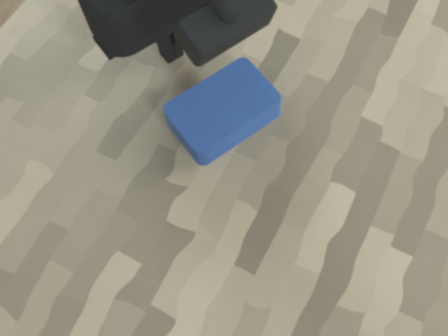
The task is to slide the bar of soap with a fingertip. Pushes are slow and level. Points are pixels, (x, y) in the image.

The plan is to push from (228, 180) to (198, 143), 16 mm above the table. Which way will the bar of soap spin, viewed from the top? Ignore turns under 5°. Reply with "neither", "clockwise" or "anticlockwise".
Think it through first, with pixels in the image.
In the image, it goes mostly up.
The center of mass is at (223, 110).
The push's line passes left of the center of mass.
Pushing up, left of the center of mass, turns it clockwise.
Answer: clockwise
